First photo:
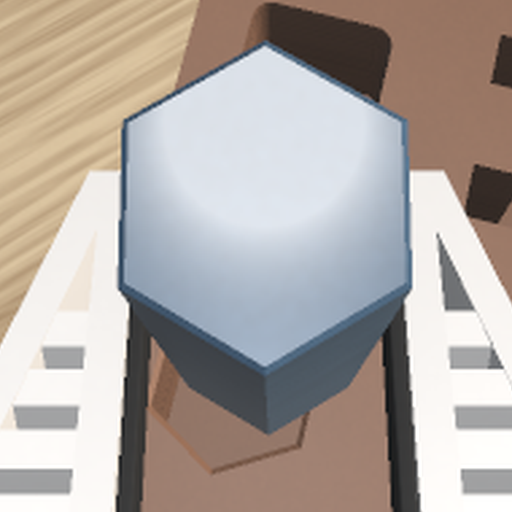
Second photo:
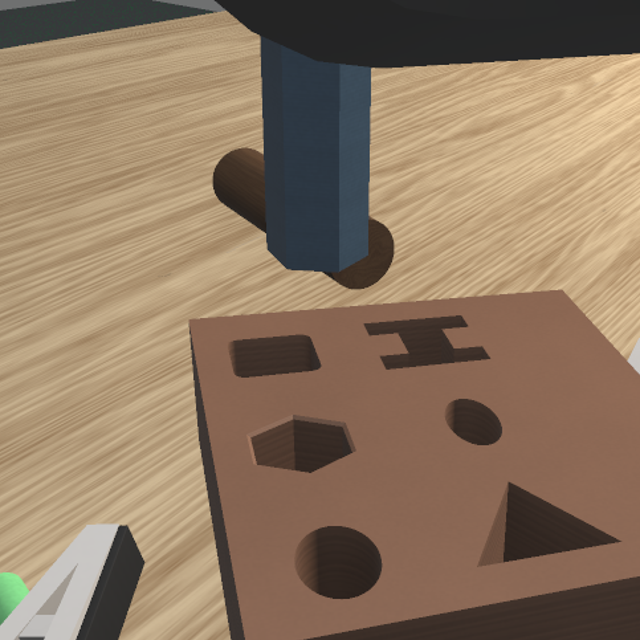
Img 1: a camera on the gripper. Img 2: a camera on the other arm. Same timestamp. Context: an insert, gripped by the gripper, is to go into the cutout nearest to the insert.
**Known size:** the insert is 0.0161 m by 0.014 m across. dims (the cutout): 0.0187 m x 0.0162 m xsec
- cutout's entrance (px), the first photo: (234, 380)
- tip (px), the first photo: (268, 340)
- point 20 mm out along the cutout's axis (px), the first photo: (230, 356)
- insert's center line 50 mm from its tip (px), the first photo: (266, 264)
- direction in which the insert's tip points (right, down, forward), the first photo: [0.00, 0.34, 0.94]
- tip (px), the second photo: (317, 254)
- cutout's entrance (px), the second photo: (301, 442)
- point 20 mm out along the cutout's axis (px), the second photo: (297, 340)
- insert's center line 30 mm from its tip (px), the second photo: (316, 70)
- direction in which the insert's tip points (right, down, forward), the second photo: [-0.11, 0.87, 0.48]
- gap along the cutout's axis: 0.0352 m
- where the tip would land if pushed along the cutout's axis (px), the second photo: (322, 438)
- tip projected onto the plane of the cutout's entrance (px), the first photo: (268, 386)
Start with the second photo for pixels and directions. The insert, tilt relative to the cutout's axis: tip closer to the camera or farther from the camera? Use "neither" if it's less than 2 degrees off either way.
farther
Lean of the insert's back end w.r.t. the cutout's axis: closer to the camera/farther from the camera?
closer
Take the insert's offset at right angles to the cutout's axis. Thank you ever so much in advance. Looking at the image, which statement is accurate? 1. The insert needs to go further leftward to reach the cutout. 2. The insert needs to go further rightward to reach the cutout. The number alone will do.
1
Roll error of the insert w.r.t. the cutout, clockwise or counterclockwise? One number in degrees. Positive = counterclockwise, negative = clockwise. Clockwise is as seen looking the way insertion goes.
14
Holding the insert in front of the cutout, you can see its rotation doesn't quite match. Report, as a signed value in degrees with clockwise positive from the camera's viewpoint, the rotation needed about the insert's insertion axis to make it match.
+14 degrees
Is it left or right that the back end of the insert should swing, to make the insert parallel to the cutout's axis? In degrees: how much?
left, 1 degree
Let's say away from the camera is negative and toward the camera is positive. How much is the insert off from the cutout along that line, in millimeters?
-0.9 mm
